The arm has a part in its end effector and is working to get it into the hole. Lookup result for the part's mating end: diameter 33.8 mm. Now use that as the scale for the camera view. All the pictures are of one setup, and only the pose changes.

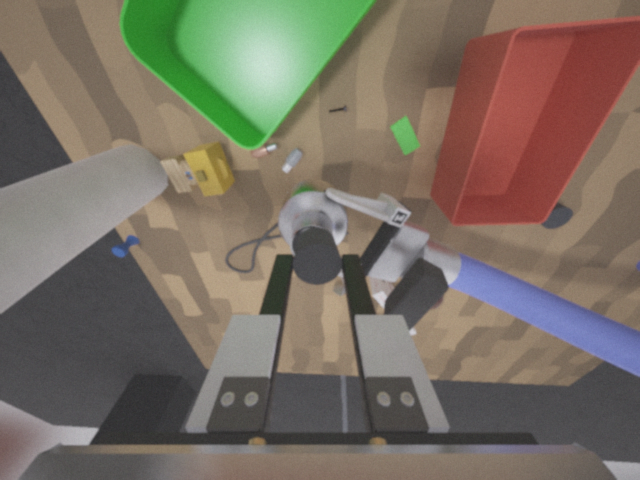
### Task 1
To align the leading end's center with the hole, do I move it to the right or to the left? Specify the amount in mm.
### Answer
Left, 3.3 mm
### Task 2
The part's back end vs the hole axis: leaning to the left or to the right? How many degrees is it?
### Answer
Right, 2°
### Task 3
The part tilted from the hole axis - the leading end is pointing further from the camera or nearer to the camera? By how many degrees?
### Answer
0°
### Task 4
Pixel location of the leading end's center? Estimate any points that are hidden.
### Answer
x=316, y=244
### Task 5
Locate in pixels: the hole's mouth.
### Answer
x=312, y=245
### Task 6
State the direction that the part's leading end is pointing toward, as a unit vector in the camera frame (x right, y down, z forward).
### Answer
[-0.04, -0.47, 0.88]

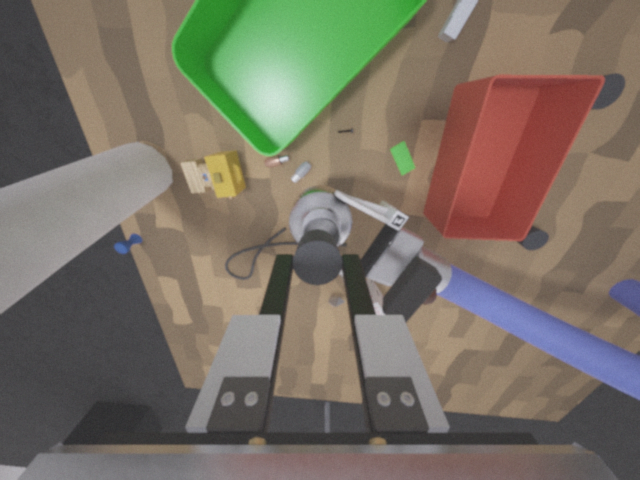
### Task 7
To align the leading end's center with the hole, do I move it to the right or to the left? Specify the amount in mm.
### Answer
Right, 4.1 mm
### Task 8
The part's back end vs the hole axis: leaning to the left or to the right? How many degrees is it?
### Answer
0°
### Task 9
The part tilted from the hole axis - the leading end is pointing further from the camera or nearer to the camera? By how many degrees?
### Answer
0°
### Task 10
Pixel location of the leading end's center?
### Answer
x=317, y=247
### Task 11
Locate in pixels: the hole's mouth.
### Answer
x=321, y=236
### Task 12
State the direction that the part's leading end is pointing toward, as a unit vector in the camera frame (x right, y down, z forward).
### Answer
[-0.01, -0.36, 0.93]

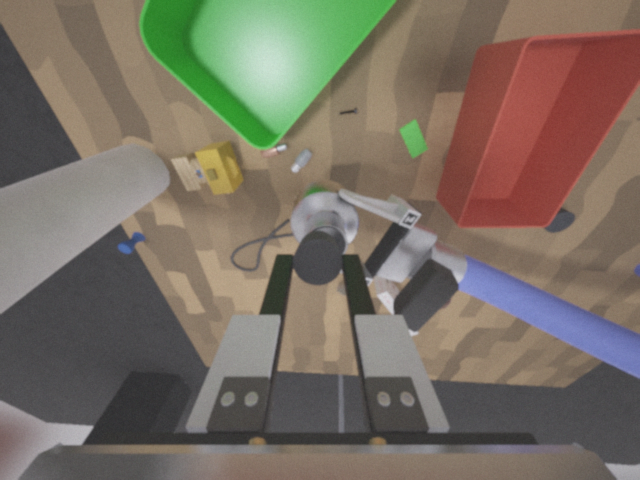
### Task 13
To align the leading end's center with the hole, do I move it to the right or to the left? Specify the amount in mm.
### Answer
Right, 6.8 mm
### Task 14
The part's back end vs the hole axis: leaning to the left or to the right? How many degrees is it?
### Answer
Left, 1°
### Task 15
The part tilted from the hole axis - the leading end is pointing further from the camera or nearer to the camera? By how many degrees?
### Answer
Further, 12°
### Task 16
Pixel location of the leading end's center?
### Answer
x=318, y=248
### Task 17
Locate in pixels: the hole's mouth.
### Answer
x=326, y=245
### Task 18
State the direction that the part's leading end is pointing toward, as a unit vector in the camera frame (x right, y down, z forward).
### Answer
[0.02, -0.29, 0.96]
